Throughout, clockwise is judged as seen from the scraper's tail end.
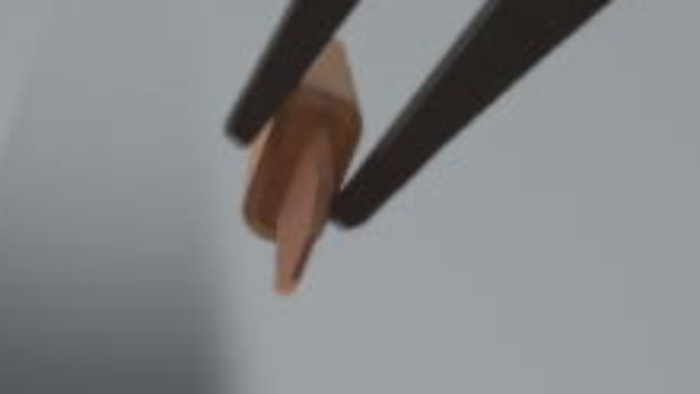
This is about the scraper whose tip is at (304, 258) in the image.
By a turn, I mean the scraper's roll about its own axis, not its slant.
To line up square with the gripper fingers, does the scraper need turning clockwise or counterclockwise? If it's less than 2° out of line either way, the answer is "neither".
Counterclockwise
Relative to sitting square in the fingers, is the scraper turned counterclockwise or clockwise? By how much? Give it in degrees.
Clockwise, 19°
